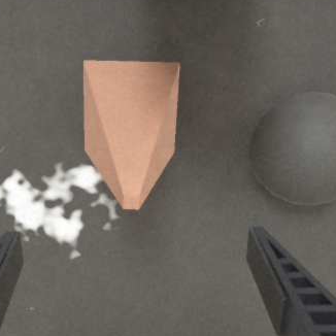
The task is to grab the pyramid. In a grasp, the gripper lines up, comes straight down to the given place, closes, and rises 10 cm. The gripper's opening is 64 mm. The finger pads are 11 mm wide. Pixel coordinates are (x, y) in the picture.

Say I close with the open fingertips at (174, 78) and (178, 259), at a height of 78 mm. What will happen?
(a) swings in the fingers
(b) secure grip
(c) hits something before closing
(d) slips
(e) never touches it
e
